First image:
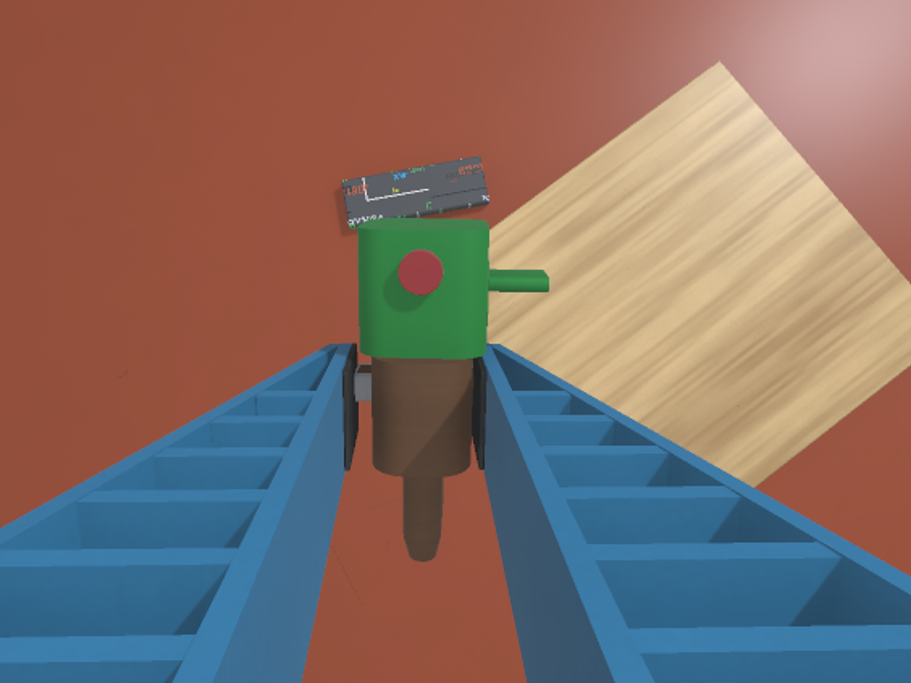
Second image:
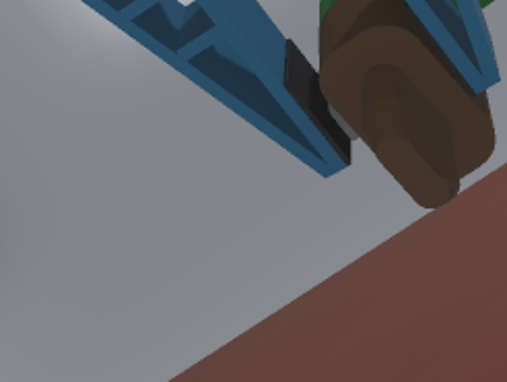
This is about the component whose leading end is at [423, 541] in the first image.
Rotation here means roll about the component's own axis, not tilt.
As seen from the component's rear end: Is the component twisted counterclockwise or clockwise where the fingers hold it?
Clockwise
